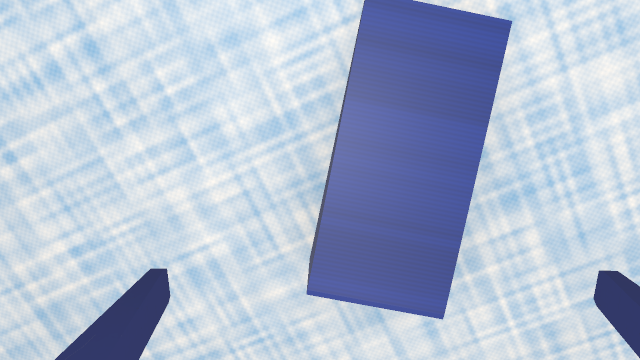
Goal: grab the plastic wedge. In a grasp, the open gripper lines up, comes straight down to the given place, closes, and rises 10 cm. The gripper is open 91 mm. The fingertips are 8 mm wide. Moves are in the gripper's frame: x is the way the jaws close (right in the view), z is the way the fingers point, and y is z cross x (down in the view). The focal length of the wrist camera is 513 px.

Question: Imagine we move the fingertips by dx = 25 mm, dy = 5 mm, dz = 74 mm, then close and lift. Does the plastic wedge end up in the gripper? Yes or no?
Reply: No

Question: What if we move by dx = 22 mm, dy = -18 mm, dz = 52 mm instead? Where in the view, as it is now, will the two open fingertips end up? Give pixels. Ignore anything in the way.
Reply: (288, 140) and (598, 139)
